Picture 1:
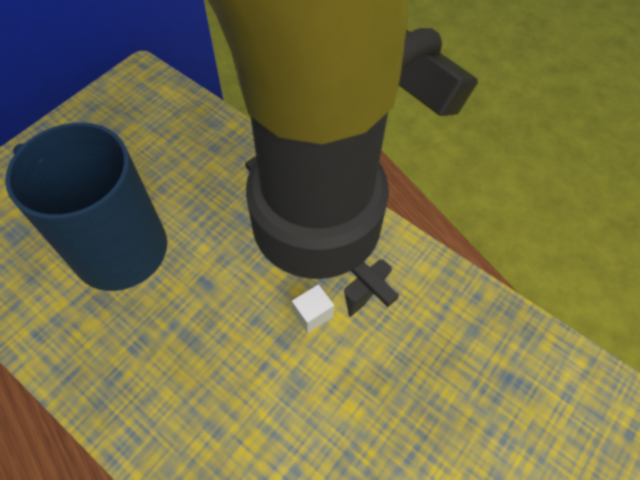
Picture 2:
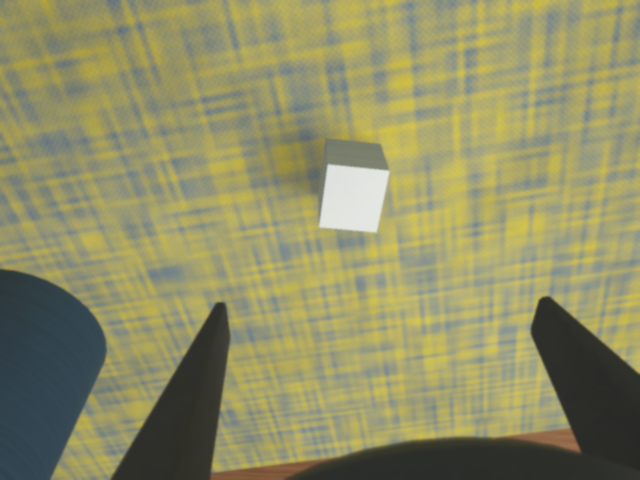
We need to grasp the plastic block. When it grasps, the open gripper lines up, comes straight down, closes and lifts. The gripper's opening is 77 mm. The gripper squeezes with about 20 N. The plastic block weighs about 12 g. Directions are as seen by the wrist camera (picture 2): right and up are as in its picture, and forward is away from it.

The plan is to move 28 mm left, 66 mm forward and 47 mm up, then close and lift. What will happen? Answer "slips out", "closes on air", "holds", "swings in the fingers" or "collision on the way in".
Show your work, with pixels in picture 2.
Open fingertips: [187, 170] and [389, 167]
Their height above the table: 7 mm
Way in: clear.
The fingers overlap it by 18 mm from their tips.
Width at the pads: 22 mm
Once gripped, the pads press on it head-on.
Weight: about 12 g
Center of mass: [350, 184], 4 mm horizontally from the middle of where it's gripped
The pads can hold that.
Answer: holds
